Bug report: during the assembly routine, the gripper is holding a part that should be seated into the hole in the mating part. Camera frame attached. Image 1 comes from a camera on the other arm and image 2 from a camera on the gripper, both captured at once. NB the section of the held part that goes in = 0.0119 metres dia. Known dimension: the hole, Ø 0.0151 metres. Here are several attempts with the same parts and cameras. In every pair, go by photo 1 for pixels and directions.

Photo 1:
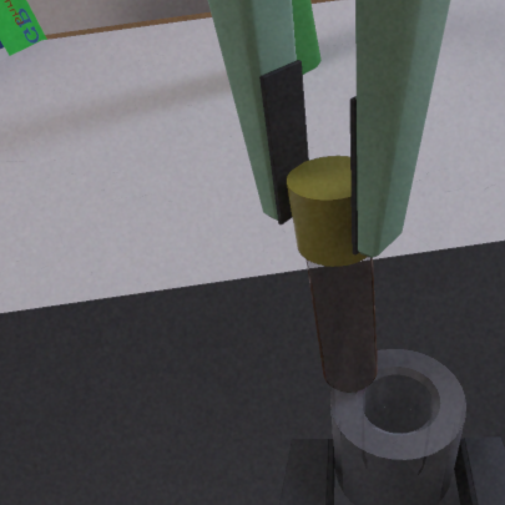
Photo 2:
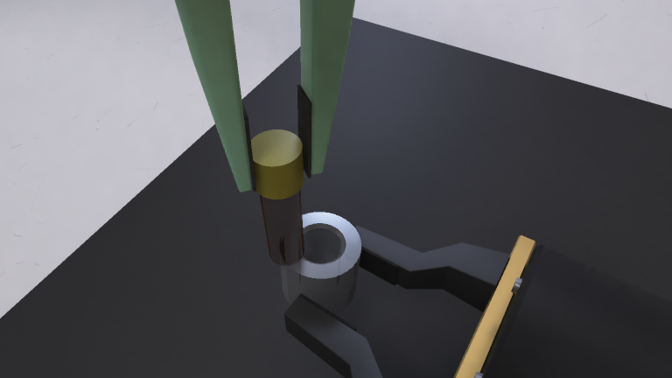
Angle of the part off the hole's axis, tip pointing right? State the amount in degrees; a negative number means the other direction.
3

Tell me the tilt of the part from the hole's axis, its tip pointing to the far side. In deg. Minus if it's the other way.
0
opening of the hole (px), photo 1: [398, 398]
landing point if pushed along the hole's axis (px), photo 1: [350, 374]

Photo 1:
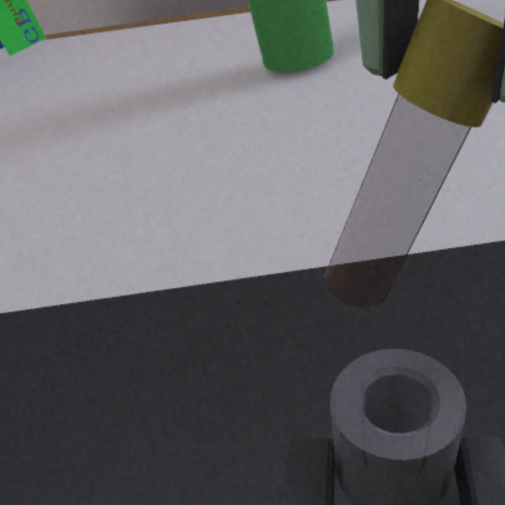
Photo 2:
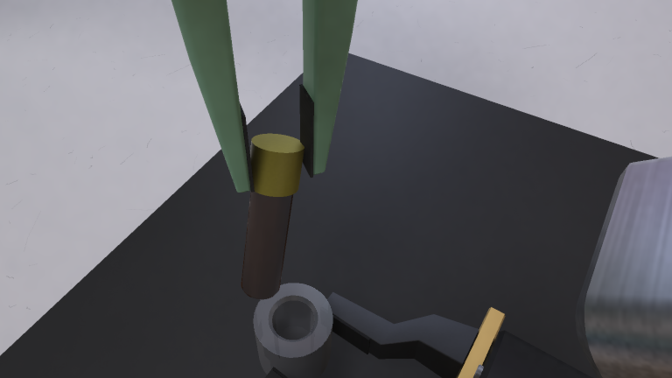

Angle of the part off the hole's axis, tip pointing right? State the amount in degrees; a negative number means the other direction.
-21

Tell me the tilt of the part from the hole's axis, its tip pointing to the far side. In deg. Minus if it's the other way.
-7
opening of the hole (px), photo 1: [398, 398]
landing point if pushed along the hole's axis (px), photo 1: [355, 380]
